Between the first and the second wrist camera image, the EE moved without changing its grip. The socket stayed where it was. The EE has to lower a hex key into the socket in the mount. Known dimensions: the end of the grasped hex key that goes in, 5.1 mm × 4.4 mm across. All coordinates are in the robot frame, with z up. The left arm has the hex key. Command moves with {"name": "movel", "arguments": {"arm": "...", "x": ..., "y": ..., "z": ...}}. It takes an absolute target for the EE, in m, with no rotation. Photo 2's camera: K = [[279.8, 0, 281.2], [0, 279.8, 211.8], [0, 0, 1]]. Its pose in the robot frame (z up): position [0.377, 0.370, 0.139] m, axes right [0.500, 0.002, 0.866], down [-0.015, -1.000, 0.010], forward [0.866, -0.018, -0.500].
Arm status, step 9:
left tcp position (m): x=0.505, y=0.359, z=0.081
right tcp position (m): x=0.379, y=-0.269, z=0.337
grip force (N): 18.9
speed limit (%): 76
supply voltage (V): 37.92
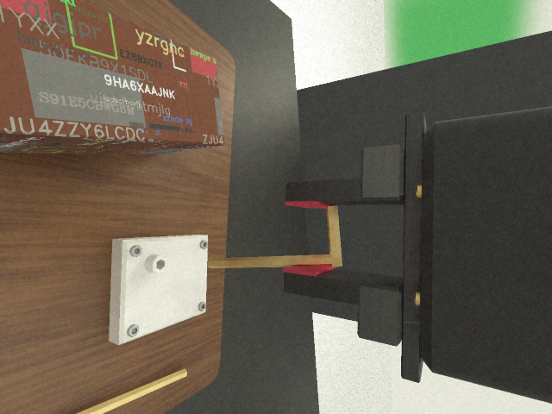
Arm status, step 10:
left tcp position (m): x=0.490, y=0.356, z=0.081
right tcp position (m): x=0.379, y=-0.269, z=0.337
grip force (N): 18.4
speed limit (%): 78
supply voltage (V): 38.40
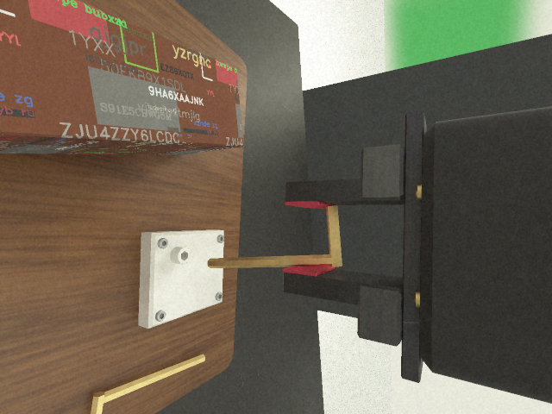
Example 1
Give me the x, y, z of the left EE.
x=0.490, y=0.356, z=0.081
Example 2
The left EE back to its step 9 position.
{"name": "movel", "arguments": {"arm": "left", "x": 0.505, "y": 0.359, "z": 0.081}}
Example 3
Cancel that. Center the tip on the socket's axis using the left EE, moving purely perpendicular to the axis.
{"name": "movel", "arguments": {"arm": "left", "x": 0.490, "y": 0.358, "z": 0.081}}
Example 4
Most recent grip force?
18.4 N
